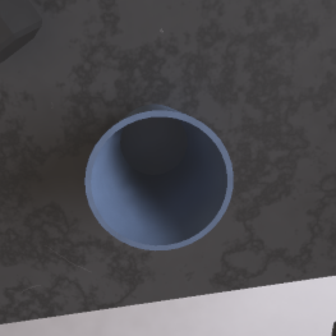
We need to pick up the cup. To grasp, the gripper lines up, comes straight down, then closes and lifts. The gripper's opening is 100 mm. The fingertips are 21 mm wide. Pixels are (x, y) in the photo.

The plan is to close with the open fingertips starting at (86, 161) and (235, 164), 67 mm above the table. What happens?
It's held firmly, and lifts cleanly.
